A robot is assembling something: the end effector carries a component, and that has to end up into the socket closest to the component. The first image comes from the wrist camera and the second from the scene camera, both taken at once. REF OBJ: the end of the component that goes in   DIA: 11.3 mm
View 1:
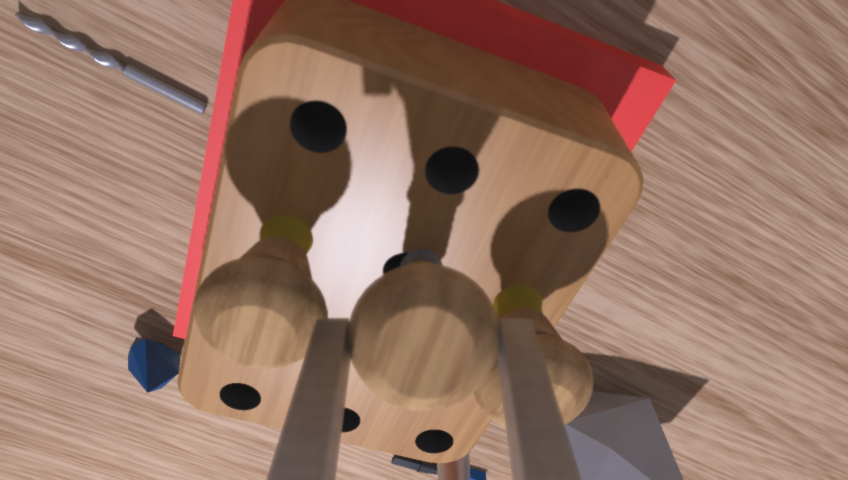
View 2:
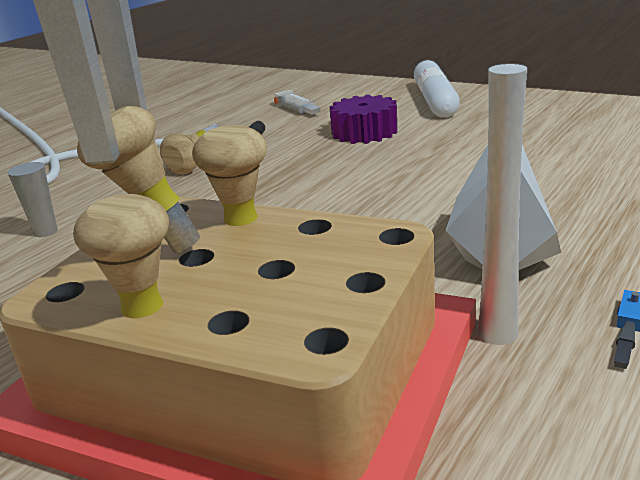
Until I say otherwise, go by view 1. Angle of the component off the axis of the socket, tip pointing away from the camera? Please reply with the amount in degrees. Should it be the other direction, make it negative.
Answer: 22
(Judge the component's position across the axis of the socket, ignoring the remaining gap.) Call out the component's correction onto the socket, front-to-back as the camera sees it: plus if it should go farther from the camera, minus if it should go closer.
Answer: +3.8 mm
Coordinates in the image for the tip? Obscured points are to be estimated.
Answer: (421,269)
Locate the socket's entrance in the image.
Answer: (406,272)
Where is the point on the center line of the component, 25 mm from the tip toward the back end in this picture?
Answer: (422,302)
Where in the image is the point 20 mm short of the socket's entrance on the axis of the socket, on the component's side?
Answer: (404,324)
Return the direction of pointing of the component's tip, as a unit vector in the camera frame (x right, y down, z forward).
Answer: [-0.01, -0.23, 0.97]
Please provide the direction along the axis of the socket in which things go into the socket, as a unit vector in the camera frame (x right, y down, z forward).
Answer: [0.00, -0.58, 0.82]
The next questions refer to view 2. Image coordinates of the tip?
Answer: (187,244)
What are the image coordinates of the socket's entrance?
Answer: (196,257)
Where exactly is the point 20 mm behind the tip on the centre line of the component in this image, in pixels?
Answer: (157,198)
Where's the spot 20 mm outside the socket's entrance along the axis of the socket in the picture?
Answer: (186,207)
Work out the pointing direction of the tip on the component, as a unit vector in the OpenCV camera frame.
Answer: [0.45, 0.80, 0.39]
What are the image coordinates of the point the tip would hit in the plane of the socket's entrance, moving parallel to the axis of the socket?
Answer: (189,252)
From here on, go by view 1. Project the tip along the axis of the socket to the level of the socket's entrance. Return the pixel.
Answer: (421,260)
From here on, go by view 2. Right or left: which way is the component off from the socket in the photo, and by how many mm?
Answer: Left, 2.3 mm
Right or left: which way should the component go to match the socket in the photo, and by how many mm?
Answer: Right, 2.3 mm
